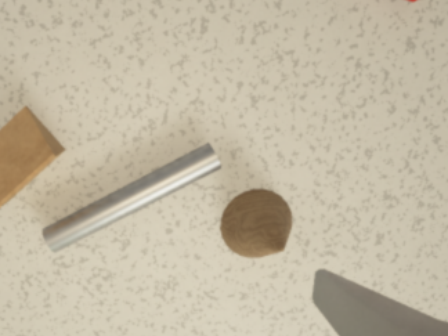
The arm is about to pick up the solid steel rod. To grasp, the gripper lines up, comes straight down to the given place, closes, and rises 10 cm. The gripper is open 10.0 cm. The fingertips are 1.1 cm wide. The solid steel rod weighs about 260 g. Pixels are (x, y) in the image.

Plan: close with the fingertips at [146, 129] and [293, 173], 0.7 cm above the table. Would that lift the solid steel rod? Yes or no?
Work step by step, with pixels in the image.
Way in: clear.
The fingers overlap it by 1.1 cm from their tips.
They only catch its edge, so the first finger pushes it aside.
Answer: No
